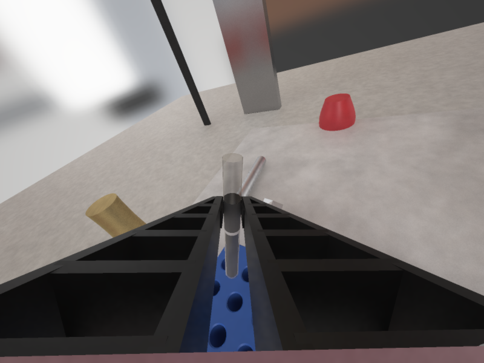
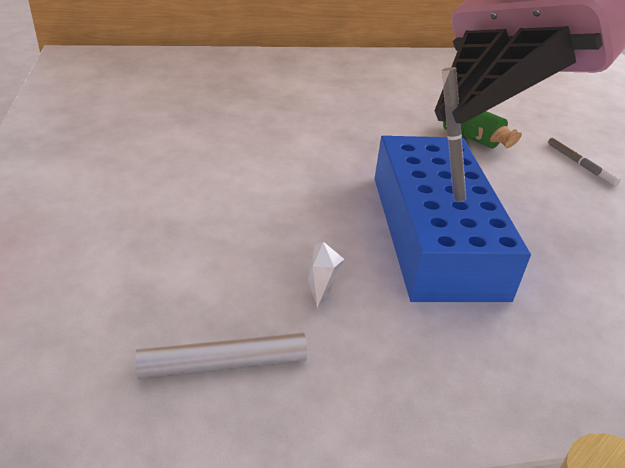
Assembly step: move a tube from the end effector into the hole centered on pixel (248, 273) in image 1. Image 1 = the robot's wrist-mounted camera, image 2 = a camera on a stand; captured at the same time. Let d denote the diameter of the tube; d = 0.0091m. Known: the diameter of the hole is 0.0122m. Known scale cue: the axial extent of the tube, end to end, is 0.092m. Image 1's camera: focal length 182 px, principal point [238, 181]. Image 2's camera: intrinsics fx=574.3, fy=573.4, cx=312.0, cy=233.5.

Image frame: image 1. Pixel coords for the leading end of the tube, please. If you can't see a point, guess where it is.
[231, 273]
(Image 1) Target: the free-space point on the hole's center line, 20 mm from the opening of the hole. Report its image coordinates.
[241, 261]
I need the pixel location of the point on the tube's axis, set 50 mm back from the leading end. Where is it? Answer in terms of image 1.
[232, 224]
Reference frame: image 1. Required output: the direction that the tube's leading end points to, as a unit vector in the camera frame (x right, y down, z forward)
[-0.02, 0.83, 0.56]
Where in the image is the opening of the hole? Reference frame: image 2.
[438, 221]
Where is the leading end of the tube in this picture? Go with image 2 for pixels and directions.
[459, 199]
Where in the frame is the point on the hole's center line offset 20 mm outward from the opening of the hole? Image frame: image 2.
[444, 199]
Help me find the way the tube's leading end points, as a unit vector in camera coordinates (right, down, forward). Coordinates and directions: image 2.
[0.18, 0.89, 0.42]
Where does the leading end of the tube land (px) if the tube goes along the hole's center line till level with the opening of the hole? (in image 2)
[453, 223]
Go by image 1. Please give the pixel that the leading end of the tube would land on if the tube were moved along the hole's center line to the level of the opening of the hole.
[240, 285]
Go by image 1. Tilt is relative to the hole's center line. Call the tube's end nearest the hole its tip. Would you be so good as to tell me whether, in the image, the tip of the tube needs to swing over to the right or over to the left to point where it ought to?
It needs to swing 18° over to the right.
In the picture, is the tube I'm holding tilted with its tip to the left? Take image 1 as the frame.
Yes
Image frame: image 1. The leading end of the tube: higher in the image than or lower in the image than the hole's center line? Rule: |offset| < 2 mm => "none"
Lower
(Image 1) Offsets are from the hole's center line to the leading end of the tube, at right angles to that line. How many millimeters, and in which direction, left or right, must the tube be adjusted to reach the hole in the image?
7 mm, right
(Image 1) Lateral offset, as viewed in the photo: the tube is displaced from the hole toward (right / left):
Left
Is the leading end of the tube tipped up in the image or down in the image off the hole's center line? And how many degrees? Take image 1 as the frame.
Down, 5 degrees
